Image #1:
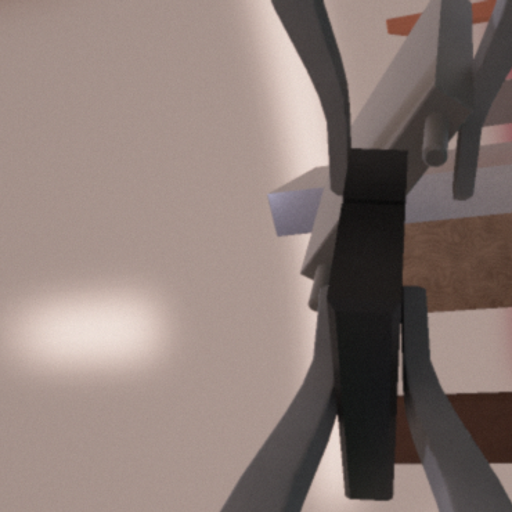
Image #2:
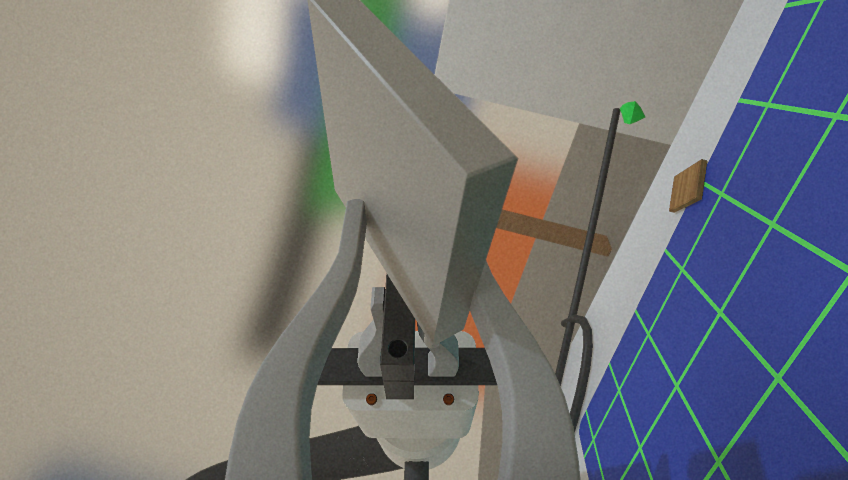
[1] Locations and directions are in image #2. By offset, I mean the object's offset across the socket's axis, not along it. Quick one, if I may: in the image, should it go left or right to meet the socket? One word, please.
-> right
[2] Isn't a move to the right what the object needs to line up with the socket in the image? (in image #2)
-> Yes
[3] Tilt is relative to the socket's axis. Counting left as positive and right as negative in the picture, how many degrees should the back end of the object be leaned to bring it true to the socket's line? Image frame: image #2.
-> 3°
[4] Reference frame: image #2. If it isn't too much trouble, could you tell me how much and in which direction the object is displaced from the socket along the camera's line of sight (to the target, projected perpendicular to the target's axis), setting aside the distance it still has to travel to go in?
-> 3 mm toward the camera
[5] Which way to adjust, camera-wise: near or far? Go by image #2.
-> Far.
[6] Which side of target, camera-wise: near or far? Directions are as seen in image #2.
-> Near.
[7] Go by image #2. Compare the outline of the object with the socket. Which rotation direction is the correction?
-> Clockwise
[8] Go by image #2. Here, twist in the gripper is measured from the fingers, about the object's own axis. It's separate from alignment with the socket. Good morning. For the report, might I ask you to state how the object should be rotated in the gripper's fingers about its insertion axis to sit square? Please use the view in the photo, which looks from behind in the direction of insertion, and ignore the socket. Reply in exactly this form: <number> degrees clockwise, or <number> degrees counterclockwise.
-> 31 degrees clockwise
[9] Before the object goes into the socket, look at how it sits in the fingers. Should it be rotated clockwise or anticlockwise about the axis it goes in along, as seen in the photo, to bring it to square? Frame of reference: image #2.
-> It should be rotated clockwise.
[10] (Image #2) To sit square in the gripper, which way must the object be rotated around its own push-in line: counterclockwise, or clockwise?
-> It must be rotated clockwise, by 31 degrees.
